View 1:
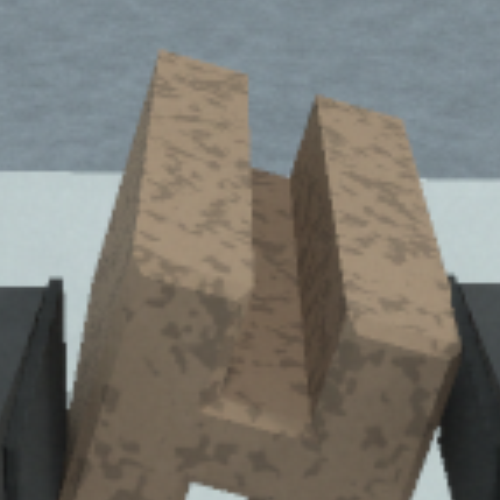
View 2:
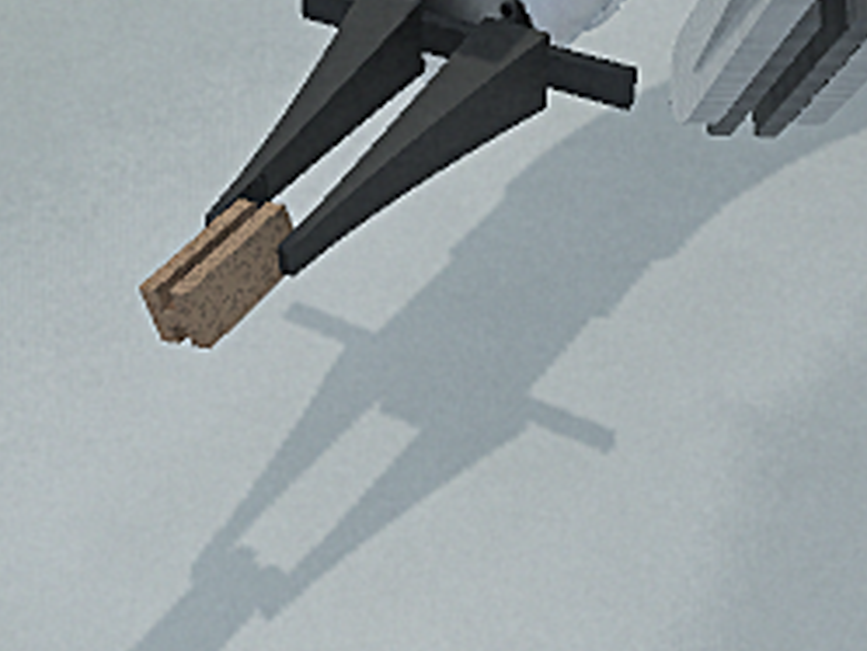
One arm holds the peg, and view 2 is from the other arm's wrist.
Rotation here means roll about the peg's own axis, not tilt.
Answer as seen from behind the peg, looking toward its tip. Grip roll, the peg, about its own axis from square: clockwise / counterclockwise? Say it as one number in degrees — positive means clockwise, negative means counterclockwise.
17
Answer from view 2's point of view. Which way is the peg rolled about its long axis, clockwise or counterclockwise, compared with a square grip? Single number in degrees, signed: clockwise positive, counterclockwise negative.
-17
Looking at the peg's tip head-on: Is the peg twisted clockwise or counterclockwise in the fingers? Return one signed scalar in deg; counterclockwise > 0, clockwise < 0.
17
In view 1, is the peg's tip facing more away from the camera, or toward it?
Away
